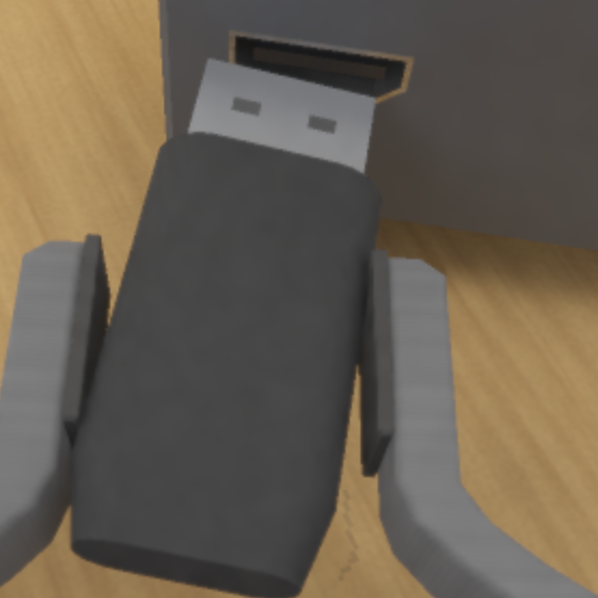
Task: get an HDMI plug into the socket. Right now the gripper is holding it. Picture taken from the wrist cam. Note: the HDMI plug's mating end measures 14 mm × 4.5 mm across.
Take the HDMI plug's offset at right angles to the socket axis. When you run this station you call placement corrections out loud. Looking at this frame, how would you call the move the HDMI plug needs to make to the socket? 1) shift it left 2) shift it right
2

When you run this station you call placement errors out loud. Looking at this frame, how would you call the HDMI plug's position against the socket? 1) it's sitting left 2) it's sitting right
1

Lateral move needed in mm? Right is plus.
2.1 mm

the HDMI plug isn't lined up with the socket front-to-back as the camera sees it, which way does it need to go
forward, toward the camera

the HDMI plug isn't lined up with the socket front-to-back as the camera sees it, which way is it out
back, away from the camera

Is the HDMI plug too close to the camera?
No.

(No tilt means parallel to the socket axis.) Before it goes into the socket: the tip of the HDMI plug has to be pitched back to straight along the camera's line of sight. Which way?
Away from the lens

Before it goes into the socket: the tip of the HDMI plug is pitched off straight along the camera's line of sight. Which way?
Toward the lens

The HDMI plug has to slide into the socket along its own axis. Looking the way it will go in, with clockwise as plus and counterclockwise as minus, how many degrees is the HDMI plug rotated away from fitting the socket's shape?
+5°
